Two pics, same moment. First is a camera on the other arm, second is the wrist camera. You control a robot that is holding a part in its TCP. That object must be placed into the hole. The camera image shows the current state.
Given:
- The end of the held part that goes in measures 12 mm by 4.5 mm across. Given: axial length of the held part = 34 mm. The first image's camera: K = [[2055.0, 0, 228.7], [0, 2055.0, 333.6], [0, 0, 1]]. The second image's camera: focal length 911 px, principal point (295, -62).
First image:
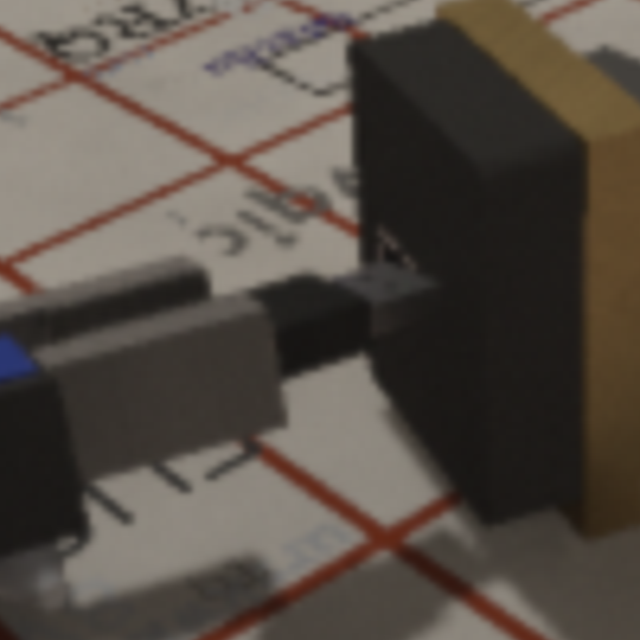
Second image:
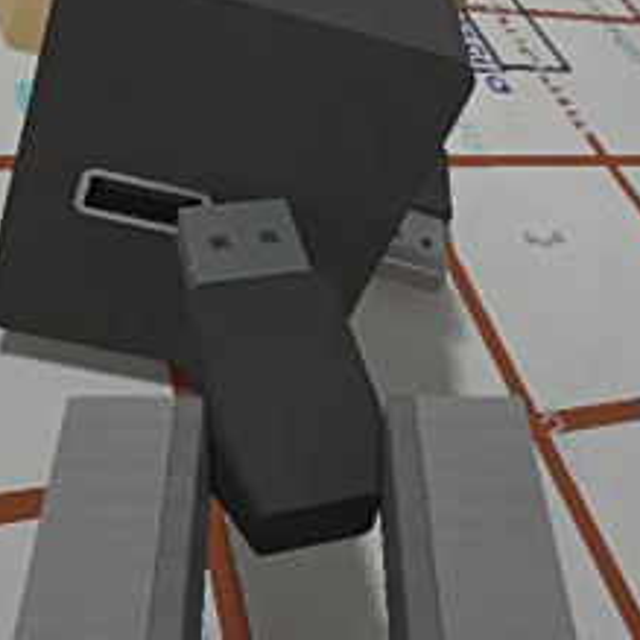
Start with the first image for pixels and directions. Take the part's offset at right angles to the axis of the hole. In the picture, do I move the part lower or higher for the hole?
Move it higher in the picture.
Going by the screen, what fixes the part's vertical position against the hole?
Bring it higher
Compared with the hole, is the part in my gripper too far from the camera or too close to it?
It's too close to the camera.
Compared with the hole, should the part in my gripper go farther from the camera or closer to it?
It should go farther from the camera.
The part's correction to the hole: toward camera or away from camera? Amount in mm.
Away from camera, 9.4 mm.
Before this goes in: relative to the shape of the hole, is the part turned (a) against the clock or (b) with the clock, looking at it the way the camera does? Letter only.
a
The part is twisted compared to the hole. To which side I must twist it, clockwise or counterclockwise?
Clockwise
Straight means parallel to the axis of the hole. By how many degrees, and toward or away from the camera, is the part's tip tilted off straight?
15 degrees, away from the camera.
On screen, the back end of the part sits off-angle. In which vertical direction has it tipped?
Down
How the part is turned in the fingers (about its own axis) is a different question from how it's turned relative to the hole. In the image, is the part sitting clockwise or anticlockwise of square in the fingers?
clockwise
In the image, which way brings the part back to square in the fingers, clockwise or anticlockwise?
anticlockwise
